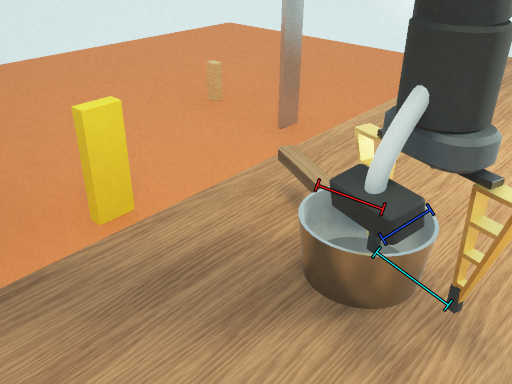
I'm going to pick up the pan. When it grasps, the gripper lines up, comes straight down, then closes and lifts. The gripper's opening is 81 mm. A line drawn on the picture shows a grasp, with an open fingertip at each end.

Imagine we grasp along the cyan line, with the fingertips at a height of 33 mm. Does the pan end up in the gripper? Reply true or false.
true
